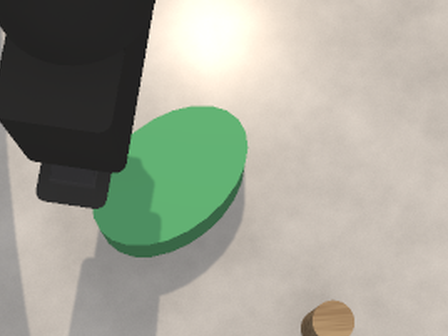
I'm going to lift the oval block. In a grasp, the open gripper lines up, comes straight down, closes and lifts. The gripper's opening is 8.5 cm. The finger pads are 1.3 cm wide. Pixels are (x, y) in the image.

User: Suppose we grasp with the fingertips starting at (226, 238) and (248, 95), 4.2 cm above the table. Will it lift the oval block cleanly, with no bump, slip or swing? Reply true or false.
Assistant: false
